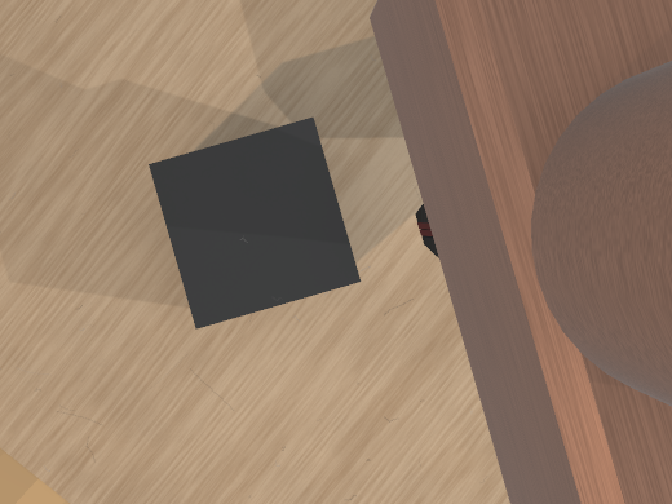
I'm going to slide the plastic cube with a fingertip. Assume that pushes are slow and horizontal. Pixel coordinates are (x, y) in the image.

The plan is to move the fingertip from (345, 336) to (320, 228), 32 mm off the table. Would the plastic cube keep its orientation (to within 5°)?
No.
